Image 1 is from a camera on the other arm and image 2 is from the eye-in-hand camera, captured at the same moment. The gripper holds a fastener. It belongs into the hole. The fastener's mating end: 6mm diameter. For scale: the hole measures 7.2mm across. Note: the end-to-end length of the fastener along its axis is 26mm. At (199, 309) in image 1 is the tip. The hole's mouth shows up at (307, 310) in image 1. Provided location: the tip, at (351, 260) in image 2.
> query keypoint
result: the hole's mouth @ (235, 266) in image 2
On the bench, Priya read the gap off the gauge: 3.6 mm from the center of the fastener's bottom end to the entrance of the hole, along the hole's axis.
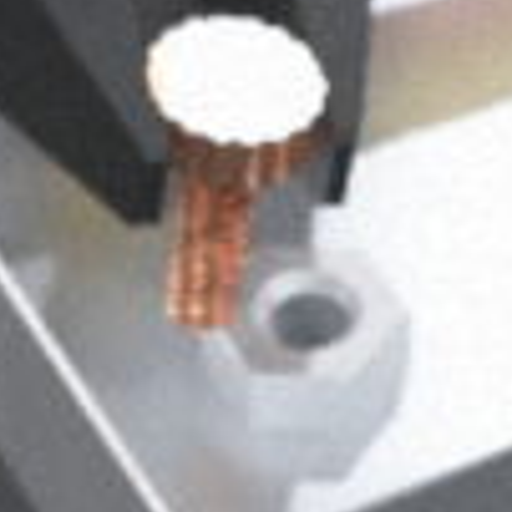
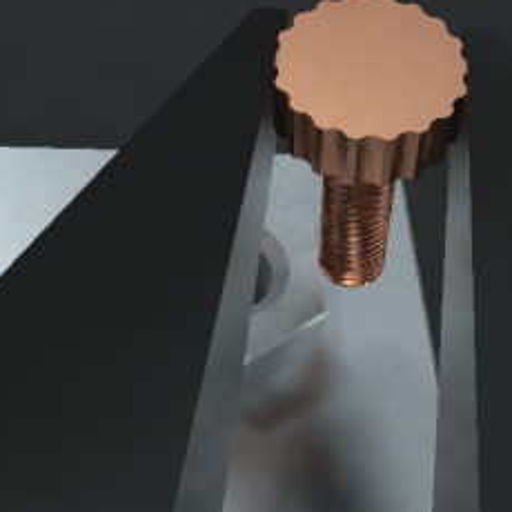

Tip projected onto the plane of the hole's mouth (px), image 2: (343, 281)
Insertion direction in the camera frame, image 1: [0.03, 0.54, 0.84]
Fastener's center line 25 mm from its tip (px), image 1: (234, 86)
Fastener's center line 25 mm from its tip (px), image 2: (369, 69)

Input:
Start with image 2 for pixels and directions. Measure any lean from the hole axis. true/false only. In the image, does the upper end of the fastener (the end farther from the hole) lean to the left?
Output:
true

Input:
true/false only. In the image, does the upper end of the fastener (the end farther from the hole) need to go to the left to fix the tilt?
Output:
false
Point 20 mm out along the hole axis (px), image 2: (270, 133)
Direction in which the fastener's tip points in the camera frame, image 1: [-0.12, 0.56, 0.82]
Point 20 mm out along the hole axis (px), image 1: (304, 139)
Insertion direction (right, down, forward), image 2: [-0.18, 0.68, 0.71]
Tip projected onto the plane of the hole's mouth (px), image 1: (200, 339)

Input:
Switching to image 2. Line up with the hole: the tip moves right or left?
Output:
Left
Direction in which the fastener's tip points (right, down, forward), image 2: [-0.03, 0.72, 0.69]

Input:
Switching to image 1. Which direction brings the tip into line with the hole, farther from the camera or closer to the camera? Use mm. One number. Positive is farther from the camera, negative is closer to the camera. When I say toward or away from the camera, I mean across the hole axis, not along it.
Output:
3

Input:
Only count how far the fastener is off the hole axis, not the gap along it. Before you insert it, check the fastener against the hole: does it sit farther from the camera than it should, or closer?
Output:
Closer
